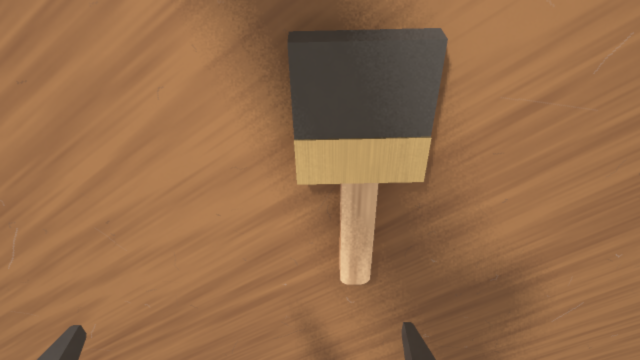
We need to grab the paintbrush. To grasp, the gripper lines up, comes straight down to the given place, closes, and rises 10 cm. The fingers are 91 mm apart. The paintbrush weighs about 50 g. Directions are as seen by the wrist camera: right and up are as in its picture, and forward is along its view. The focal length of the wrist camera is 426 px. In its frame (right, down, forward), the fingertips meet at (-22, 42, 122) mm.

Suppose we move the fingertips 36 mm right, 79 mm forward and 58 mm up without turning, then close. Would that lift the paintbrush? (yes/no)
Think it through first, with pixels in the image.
Open fingertips: (253, 147) and (446, 146)
Their height above the table: 8 mm
Way in: clear.
The fingers overlap it by 5 mm from their tips.
Width at the pads: 61 mm
Once gripped, the pads press on it head-on.
Weight: about 50 g
Center of mass: (360, 156), 8 mm horizontally from the middle of where it's gripped
The pads can hold that.
Answer: yes
